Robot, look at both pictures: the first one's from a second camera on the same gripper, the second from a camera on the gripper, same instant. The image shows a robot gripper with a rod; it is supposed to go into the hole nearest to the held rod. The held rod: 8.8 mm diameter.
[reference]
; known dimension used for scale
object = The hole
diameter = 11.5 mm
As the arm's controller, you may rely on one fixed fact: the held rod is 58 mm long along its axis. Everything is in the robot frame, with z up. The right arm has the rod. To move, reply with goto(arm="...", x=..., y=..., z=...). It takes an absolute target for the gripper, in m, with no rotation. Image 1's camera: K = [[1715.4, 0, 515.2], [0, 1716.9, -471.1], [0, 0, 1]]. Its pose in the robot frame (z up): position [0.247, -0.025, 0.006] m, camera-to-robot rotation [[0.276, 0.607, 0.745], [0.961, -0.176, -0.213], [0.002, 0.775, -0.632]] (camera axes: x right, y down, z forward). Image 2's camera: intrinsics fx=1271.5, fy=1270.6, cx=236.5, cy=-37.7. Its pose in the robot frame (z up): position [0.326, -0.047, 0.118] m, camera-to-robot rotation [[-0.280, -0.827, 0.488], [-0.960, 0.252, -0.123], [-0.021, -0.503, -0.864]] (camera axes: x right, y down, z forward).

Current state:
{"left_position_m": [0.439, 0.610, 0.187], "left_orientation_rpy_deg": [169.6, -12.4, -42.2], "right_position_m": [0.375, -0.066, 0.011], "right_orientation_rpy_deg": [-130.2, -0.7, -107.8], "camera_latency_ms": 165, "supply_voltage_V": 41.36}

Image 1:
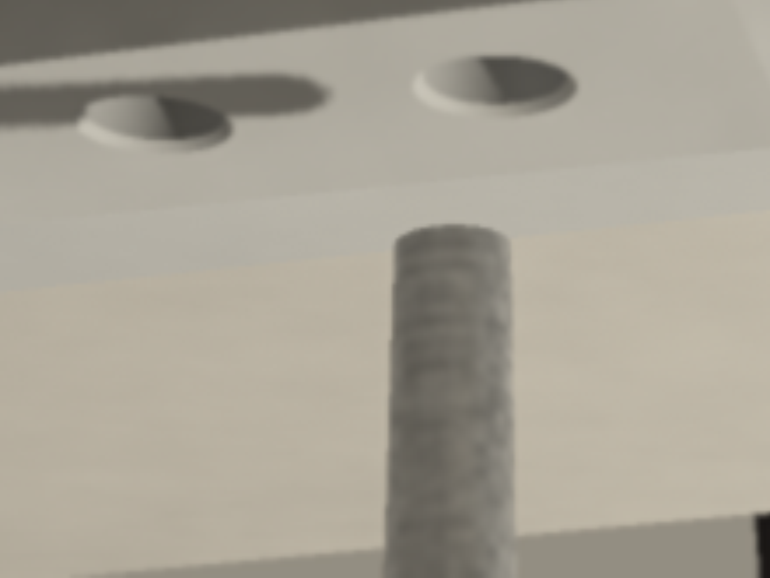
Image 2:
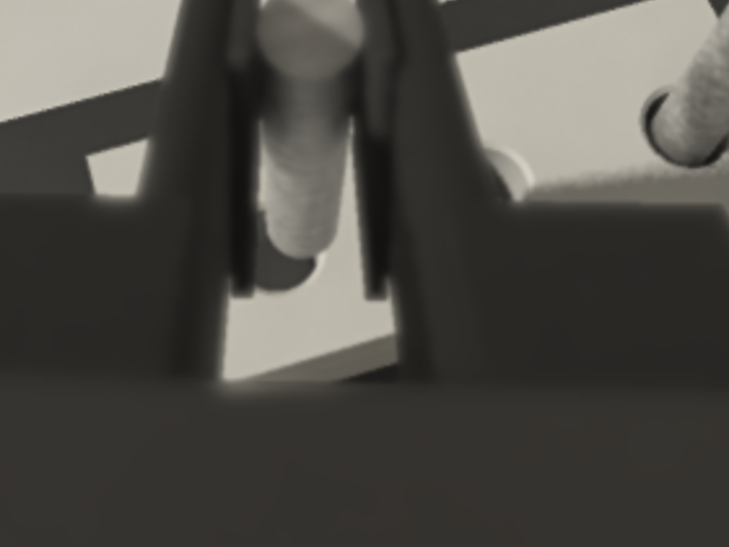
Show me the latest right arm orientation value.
[-130.2, -0.7, -107.8]
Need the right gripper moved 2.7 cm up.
goto(arm="right", x=0.375, y=-0.066, z=0.038)
